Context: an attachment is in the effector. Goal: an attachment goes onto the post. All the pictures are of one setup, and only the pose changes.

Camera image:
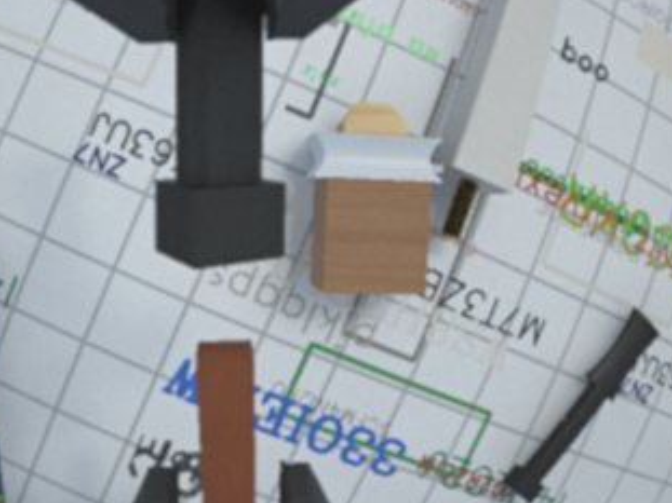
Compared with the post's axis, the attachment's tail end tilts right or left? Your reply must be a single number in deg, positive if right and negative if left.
2.1

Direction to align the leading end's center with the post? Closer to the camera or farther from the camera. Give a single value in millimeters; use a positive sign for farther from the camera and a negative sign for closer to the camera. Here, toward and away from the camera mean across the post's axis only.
2.1

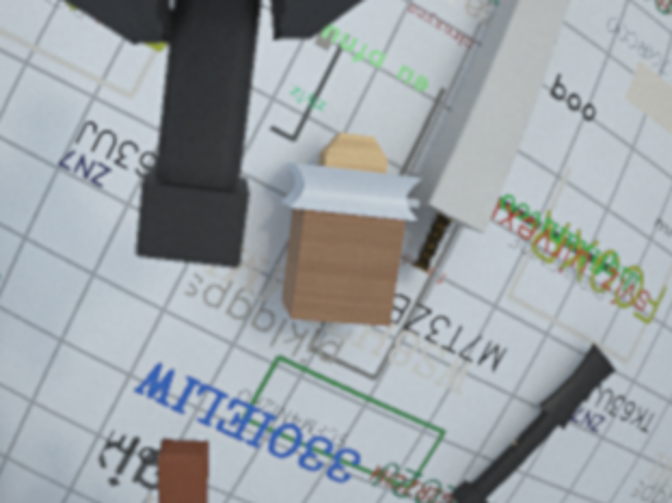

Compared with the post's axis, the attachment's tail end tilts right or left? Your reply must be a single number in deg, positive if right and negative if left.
4.5

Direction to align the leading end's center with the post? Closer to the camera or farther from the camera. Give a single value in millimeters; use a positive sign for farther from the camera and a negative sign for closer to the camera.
2.1

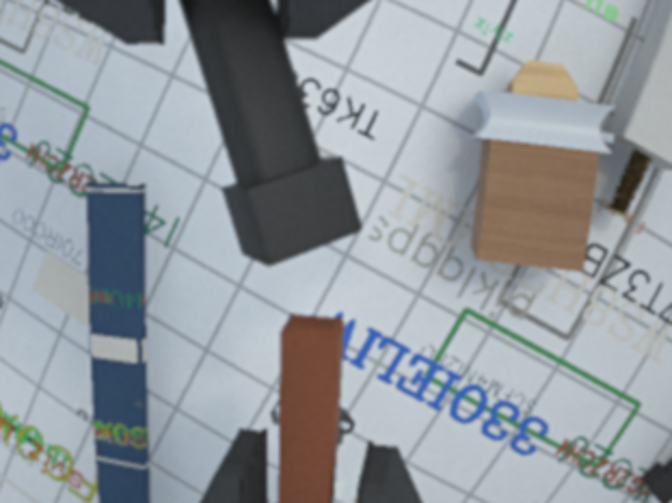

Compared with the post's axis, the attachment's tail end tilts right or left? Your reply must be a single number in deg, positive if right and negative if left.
-16.4

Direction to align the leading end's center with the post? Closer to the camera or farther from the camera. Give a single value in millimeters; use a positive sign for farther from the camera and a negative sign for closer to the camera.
0.8

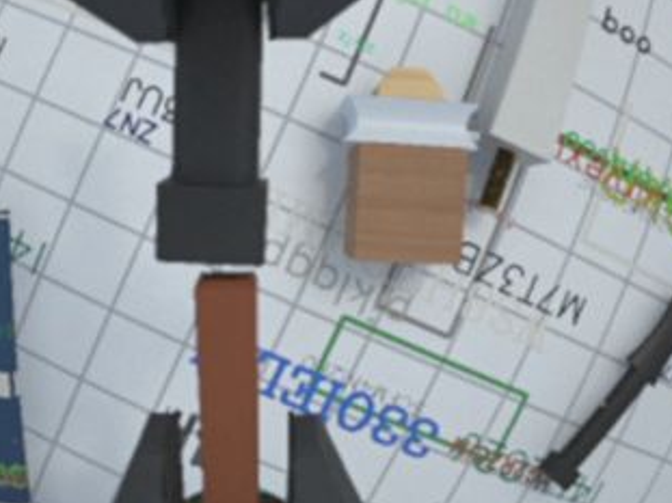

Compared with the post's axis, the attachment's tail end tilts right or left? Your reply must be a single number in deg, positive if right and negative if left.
3.2

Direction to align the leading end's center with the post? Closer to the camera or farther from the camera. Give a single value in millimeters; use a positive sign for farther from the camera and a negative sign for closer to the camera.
-0.4

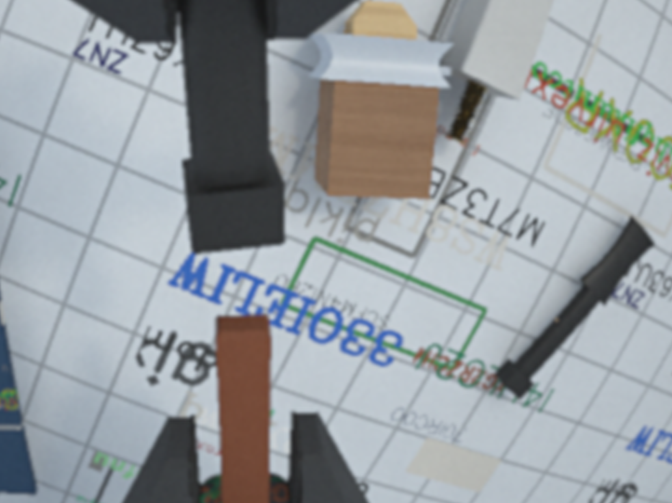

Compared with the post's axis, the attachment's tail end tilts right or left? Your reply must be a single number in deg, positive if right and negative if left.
-1.4

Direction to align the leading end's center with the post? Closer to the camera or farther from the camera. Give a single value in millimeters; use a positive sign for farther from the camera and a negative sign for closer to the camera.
-8.4

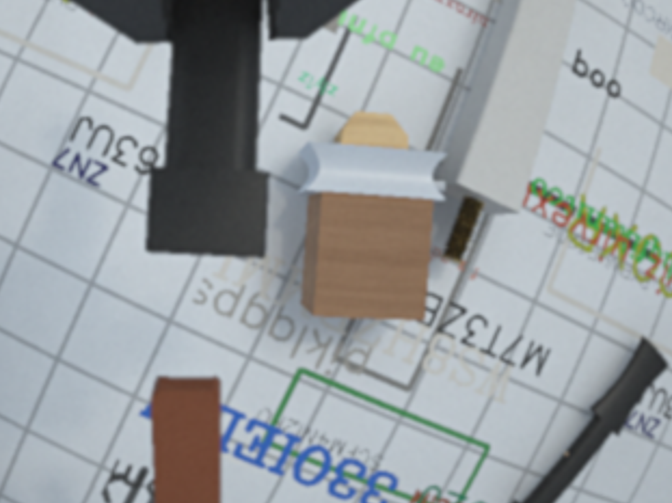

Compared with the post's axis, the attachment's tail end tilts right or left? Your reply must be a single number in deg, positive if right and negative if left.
3.3

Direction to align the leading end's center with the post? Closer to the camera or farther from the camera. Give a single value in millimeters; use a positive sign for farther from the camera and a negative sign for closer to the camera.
-5.8

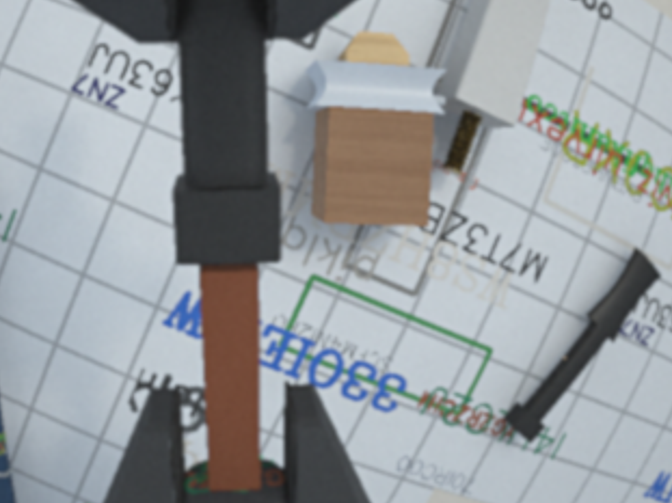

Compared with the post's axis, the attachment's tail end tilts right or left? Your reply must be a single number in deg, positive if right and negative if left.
0.0

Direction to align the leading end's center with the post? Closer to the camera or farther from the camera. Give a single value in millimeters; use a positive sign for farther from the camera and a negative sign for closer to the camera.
0.0

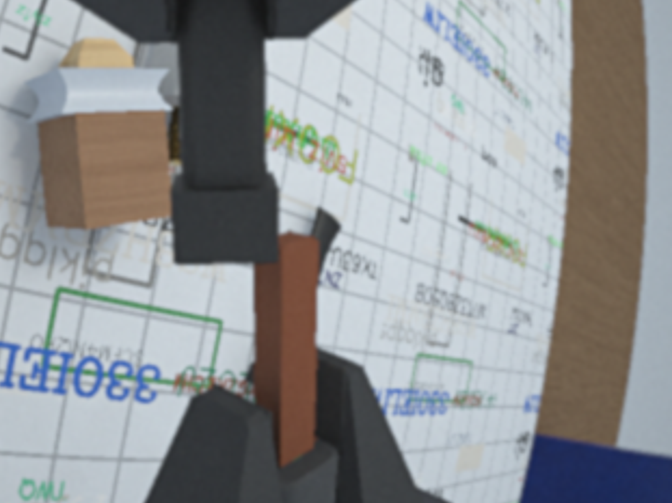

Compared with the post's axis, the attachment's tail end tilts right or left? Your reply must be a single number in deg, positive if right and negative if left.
0.6

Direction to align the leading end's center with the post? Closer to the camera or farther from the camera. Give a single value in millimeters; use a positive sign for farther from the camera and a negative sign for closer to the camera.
6.1
